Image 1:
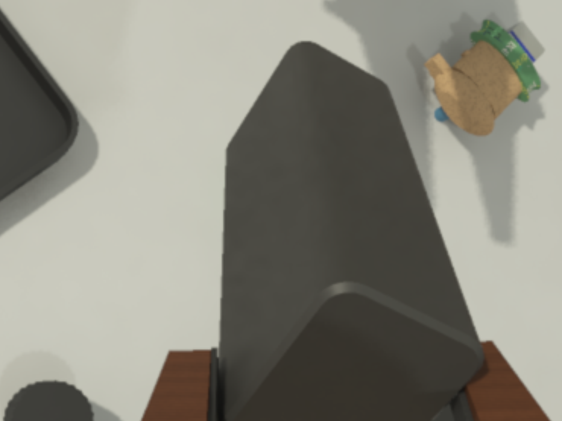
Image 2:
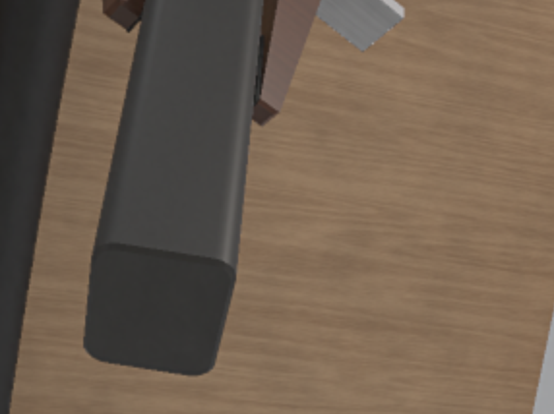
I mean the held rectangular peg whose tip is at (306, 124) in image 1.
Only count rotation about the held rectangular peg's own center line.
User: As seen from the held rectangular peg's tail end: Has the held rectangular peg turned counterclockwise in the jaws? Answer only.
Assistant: no

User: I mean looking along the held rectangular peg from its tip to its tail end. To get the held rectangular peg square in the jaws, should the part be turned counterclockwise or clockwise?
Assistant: clockwise

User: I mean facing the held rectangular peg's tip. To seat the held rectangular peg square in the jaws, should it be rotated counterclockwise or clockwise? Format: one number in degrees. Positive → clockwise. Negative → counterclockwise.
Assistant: 32

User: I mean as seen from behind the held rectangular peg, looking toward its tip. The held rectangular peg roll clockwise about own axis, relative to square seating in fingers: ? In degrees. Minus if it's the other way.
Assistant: 32
